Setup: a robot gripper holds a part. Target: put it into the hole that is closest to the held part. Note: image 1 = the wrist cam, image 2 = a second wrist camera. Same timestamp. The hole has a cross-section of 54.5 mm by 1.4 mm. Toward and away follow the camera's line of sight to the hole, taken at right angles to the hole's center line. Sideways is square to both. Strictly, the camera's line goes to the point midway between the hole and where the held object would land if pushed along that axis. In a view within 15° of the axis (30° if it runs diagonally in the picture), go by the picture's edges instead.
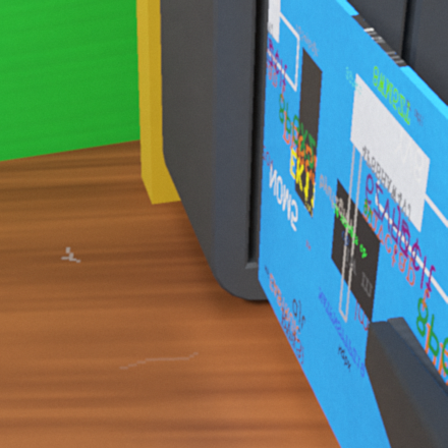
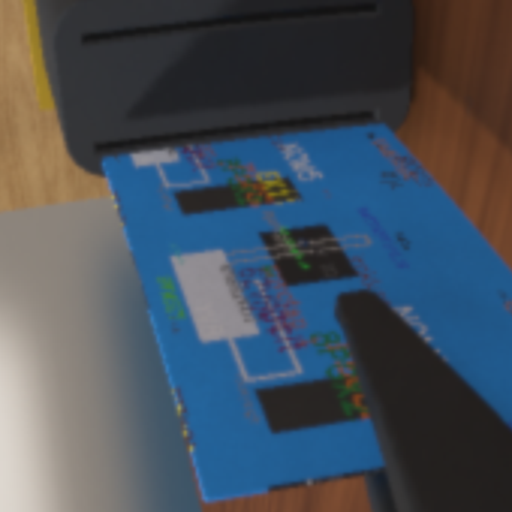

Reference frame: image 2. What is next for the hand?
It's lined up and straight, so guide it straight in.
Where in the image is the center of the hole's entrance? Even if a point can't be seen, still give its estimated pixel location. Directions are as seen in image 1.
[258, 107]
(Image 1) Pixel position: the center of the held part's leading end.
[267, 120]
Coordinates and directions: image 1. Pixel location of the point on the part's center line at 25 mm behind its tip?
[317, 199]
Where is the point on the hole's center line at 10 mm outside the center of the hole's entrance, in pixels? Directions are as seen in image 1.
[275, 135]
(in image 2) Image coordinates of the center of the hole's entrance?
[241, 130]
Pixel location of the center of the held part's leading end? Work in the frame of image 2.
[247, 141]
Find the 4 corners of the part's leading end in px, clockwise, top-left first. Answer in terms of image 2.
[109, 156], [376, 124], [376, 128], [109, 161]
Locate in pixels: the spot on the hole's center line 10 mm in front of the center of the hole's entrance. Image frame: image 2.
[255, 152]
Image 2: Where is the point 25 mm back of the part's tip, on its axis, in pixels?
[287, 205]
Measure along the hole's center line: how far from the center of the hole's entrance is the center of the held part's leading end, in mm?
5.1 mm
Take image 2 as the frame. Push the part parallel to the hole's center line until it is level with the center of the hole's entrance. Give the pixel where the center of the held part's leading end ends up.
[239, 129]
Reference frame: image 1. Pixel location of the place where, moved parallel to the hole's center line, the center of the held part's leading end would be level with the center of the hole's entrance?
[258, 106]
